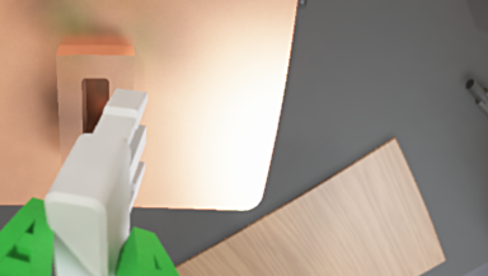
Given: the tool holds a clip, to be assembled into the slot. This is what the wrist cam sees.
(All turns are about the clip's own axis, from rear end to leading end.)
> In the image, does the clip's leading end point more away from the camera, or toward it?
away

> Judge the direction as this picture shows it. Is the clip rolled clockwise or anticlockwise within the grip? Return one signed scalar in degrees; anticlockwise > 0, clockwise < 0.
25
